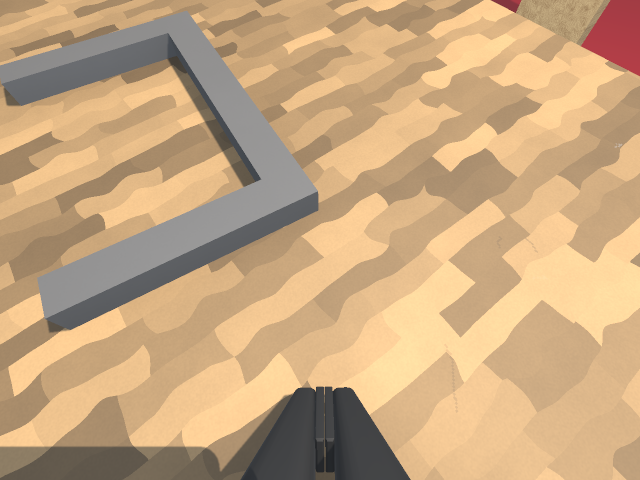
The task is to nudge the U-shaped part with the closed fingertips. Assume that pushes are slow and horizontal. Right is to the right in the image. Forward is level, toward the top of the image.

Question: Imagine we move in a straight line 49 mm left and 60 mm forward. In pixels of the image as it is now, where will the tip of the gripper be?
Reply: (194, 229)

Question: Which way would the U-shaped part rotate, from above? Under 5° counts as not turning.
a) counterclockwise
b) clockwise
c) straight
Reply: c
